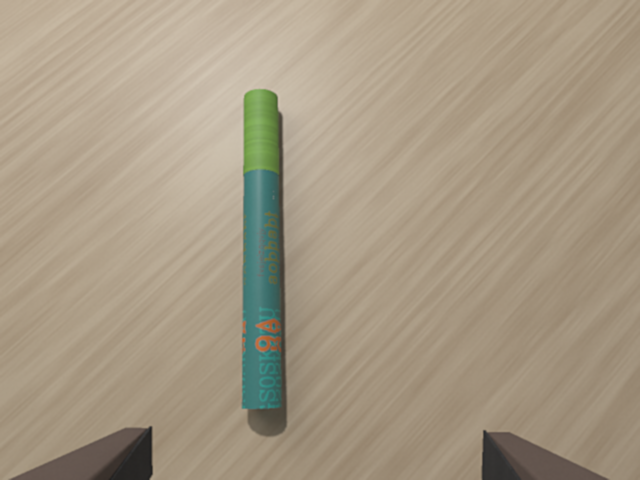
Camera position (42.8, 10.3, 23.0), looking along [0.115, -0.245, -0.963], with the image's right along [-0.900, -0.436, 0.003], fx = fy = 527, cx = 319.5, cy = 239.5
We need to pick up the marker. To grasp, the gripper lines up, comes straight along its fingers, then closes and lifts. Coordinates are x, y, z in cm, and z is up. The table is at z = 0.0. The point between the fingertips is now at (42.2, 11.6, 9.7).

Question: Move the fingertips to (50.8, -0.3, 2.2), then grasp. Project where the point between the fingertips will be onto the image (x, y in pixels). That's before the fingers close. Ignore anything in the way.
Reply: (262, 85)

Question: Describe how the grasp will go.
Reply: The fingers miss it, and close on air.

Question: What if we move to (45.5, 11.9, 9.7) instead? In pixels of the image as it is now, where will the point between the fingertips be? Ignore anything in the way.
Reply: (191, 398)

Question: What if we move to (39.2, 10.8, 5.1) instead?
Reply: (413, 453)

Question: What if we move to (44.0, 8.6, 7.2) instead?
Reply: (308, 317)

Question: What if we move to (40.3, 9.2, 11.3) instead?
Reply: (446, 394)
